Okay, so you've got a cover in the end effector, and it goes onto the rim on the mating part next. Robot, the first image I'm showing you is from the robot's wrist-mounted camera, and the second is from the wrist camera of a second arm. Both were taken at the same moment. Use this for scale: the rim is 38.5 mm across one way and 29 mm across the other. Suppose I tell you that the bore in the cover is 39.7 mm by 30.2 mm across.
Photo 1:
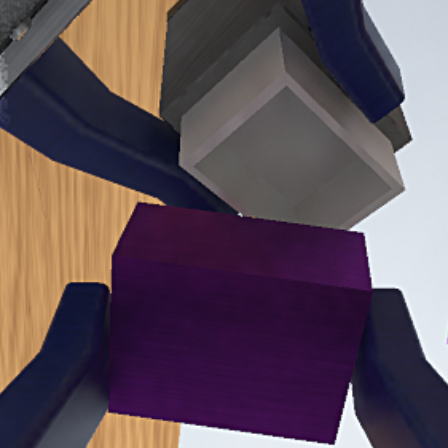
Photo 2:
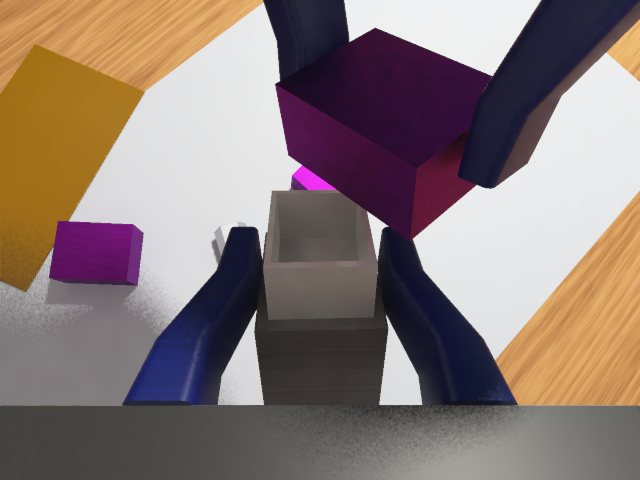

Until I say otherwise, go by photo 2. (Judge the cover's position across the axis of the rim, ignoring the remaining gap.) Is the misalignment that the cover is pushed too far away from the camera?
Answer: Yes
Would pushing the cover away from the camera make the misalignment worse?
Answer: Yes
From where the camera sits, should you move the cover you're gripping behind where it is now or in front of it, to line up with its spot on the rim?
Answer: In front
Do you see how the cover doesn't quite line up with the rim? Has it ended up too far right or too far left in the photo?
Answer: It's ended up too far right.
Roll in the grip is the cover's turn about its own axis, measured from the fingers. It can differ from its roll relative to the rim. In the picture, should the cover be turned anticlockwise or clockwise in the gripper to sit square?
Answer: anticlockwise
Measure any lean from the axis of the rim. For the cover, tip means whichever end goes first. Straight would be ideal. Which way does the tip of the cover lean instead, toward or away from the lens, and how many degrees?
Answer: Away from the lens, 15°
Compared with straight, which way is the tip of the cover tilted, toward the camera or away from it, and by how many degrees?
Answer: Away from the camera, 15°
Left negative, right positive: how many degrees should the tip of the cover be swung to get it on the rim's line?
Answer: -4°
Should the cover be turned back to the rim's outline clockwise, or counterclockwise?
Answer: clockwise
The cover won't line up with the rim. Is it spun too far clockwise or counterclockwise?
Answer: It's spun 40° too far counterclockwise.
